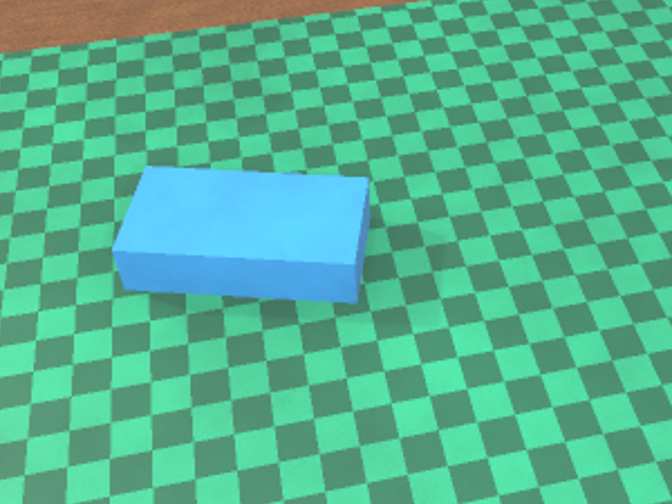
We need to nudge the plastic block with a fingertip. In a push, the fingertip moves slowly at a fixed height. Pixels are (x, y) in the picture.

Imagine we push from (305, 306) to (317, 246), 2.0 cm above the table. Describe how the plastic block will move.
It slides, and turns counterclockwise by about 15° (seen from above).
